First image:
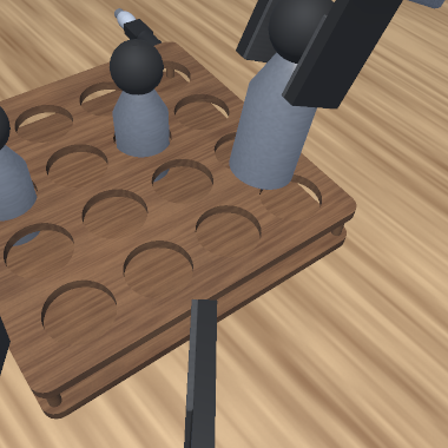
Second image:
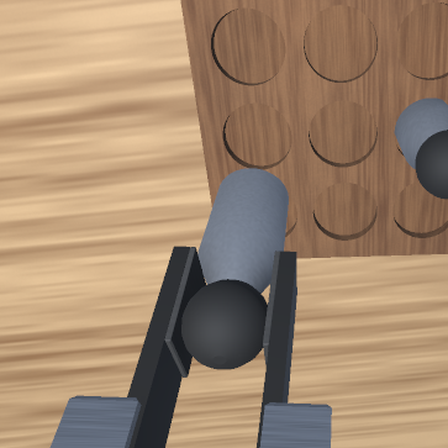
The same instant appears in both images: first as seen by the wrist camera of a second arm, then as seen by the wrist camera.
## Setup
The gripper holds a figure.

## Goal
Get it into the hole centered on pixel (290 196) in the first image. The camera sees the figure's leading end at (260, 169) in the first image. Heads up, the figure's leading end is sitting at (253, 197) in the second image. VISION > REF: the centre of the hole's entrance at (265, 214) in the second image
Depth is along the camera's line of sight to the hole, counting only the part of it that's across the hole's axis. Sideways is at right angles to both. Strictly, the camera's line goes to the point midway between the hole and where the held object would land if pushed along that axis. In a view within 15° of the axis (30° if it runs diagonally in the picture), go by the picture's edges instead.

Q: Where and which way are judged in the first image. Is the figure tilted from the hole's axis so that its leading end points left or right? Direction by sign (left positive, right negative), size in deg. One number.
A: 7
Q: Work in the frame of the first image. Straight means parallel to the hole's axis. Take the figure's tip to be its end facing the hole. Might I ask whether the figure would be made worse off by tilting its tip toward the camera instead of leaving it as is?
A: Yes
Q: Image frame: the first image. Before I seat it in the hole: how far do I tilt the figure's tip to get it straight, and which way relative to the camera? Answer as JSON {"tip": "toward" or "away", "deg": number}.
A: {"tip": "away", "deg": 9}
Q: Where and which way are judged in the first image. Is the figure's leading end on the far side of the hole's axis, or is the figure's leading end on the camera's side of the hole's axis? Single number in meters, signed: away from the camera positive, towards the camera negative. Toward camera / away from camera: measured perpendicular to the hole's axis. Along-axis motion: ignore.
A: -0.0139
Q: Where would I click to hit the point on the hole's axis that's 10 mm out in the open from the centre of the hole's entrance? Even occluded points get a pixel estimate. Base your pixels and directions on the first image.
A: (294, 180)
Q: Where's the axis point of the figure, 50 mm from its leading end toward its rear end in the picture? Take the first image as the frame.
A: (296, 53)
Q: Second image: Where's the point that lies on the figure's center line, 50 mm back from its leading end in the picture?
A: (232, 297)
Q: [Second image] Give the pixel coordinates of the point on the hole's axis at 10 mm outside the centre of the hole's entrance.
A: (262, 225)
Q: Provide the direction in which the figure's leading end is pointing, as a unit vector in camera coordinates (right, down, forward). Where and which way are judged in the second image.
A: [-0.03, -0.57, 0.82]
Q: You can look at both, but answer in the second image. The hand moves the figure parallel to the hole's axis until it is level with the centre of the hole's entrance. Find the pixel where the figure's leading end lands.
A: (263, 171)
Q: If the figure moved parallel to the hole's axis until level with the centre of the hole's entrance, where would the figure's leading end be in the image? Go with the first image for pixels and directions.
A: (254, 213)
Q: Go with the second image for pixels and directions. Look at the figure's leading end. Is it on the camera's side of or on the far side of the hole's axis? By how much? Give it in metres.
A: camera's side, 0.0190 m
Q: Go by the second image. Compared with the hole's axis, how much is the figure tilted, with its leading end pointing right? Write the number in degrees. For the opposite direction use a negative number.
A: -5
